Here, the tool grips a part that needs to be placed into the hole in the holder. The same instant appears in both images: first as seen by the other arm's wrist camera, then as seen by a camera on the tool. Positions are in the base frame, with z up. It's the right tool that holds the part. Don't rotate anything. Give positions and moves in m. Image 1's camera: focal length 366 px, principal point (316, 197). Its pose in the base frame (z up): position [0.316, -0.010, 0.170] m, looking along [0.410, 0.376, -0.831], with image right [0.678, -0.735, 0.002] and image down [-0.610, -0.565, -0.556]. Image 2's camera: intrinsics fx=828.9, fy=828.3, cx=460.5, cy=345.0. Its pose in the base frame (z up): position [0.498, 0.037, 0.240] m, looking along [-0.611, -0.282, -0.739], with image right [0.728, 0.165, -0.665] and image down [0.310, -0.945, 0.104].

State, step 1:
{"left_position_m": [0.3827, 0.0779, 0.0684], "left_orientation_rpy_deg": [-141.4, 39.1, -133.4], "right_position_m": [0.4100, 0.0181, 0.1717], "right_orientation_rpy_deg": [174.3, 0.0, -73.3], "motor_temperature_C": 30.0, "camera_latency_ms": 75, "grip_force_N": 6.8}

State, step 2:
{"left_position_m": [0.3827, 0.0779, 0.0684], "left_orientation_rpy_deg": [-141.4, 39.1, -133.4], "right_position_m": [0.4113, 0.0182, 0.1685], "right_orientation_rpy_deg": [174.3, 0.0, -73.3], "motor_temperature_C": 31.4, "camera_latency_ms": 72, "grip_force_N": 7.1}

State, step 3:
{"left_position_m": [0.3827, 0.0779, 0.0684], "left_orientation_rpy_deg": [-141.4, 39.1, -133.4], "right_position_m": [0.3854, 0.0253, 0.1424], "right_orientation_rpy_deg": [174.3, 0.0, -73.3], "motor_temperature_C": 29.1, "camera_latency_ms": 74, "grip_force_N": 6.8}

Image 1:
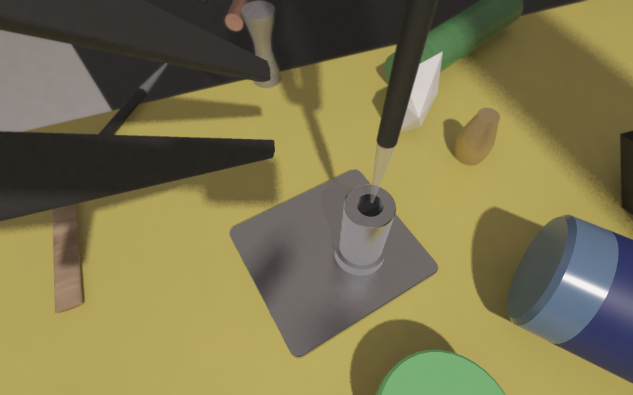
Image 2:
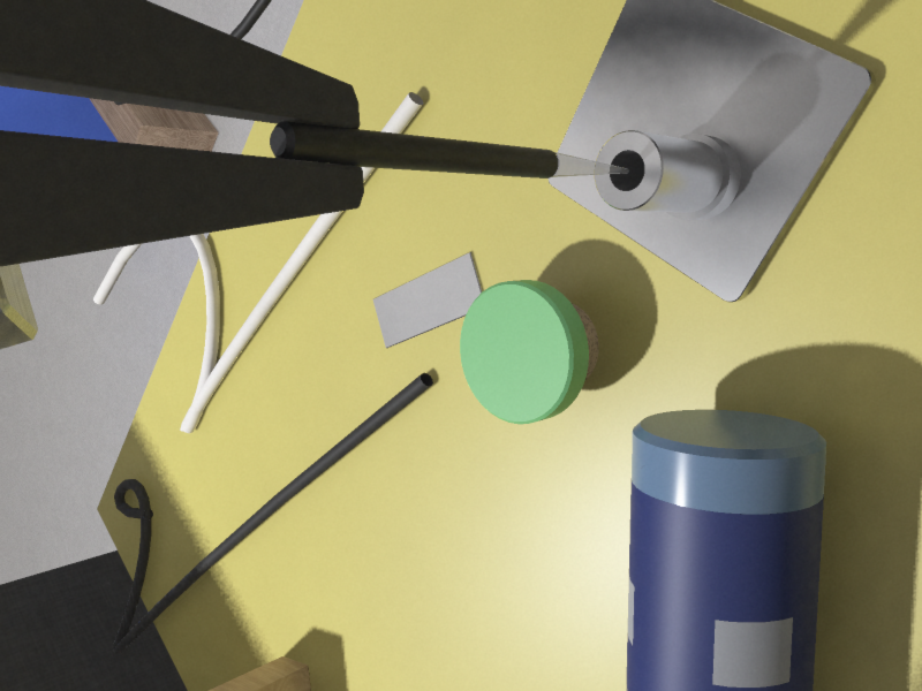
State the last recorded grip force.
6.8 N
